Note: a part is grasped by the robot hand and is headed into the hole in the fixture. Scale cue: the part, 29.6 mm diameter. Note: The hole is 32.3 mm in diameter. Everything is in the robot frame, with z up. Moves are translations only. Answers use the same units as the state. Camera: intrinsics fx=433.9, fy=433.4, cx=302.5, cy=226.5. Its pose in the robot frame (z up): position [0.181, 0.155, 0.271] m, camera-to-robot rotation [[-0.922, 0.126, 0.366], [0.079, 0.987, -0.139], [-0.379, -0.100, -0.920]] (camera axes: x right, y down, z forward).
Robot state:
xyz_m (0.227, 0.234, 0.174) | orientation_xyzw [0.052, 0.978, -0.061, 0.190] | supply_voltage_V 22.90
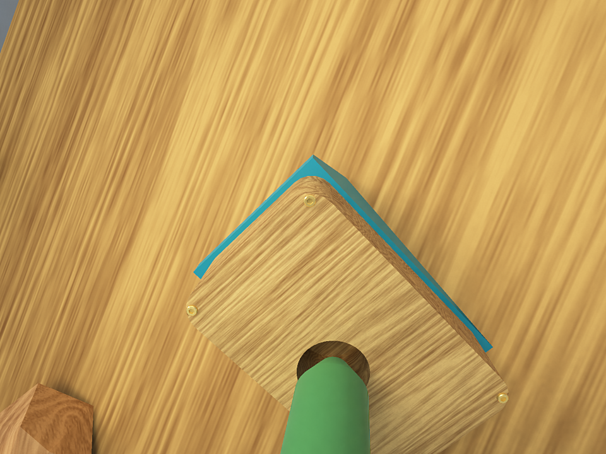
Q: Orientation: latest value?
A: [0.052, 0.978, -0.061, 0.190]
